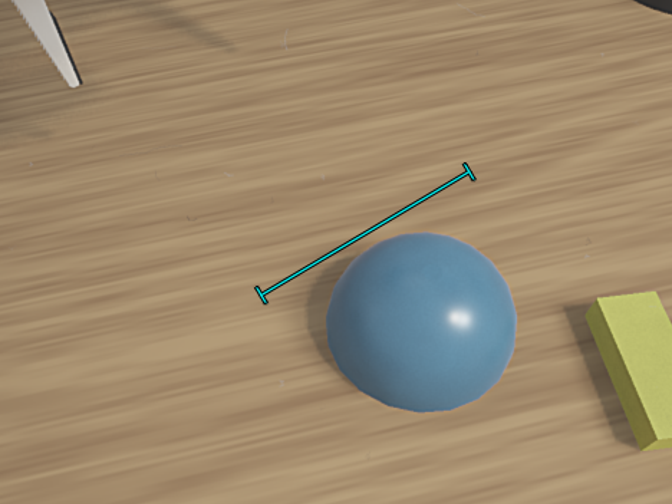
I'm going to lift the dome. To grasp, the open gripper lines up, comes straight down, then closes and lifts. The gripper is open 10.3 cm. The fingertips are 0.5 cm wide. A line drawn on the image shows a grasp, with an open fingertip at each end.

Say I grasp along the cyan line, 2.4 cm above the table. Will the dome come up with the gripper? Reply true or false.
false
